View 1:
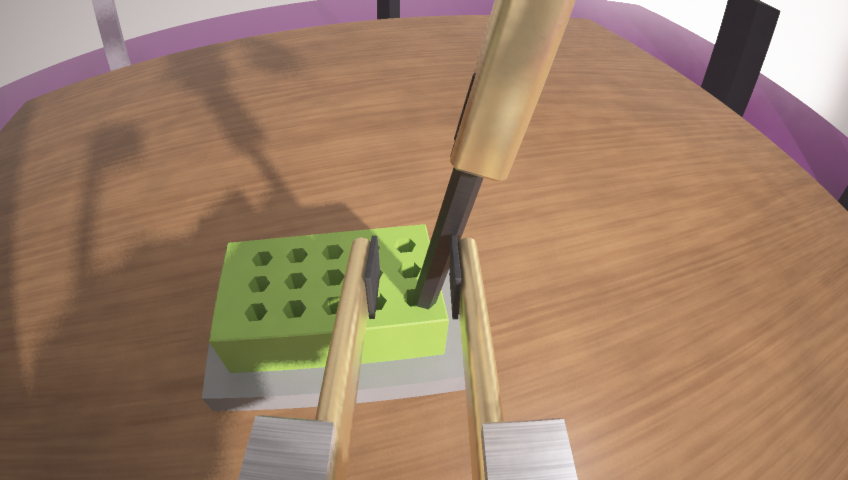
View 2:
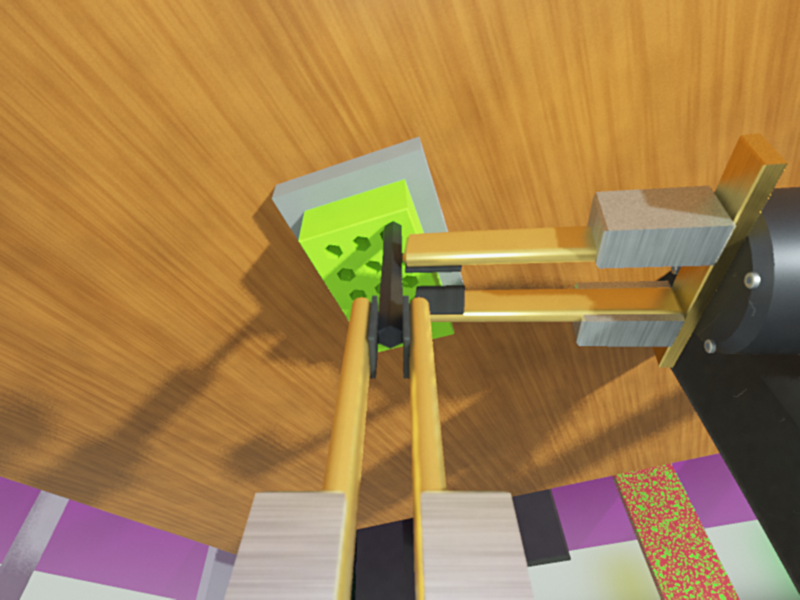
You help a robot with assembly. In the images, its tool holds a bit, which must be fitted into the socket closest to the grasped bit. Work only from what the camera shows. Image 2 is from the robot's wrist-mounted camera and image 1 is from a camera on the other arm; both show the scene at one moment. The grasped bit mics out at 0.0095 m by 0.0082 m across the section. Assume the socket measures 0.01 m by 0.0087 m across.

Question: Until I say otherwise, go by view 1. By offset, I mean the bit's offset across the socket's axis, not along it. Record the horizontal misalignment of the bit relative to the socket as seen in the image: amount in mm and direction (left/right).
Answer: 3.7 mm right
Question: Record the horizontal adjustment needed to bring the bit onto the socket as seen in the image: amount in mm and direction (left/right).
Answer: 3.7 mm left
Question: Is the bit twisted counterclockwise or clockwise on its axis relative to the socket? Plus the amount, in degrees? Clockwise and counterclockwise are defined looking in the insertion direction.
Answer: 18° clockwise
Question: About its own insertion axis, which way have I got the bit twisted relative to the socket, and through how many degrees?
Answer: Clockwise, through 18 degrees.
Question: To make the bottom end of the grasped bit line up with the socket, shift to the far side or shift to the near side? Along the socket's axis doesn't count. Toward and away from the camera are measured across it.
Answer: far side
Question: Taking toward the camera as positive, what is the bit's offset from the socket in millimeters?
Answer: 2.2 mm
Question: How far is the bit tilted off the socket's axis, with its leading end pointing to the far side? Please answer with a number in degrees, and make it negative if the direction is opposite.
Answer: -1
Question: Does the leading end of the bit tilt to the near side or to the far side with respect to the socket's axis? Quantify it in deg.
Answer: 1° to the near side
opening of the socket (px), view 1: (414, 297)
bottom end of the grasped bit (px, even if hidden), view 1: (424, 300)
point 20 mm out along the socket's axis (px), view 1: (415, 263)
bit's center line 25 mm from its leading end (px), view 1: (439, 257)
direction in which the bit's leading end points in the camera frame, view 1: [-0.21, 0.70, 0.68]
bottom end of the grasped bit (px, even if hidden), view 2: (393, 229)
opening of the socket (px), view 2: (389, 235)
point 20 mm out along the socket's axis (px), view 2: (391, 262)
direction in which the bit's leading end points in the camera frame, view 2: [0.00, -0.57, 0.82]
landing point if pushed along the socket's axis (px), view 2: (393, 228)
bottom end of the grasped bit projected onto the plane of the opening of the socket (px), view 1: (423, 302)
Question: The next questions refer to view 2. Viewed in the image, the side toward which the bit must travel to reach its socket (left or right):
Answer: Left
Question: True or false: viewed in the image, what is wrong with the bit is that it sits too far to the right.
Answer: True
